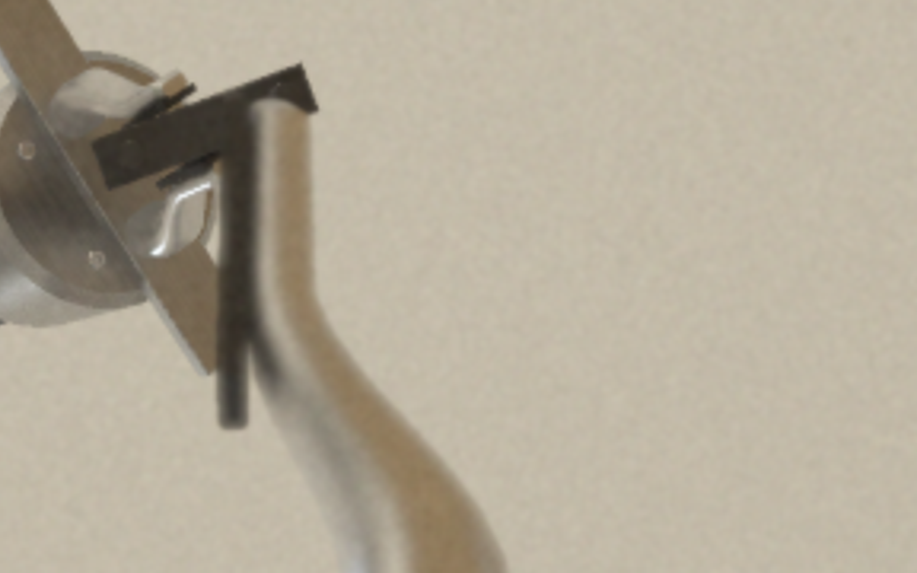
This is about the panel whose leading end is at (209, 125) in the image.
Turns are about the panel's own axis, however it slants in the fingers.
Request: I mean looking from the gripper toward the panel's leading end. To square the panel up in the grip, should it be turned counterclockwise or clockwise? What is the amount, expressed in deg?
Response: 12 degrees clockwise
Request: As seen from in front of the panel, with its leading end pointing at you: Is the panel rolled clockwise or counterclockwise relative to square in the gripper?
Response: Clockwise
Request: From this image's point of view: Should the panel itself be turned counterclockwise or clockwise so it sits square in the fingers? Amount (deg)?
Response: 12 degrees counterclockwise
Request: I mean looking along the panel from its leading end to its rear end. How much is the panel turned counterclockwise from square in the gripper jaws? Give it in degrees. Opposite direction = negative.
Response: -12
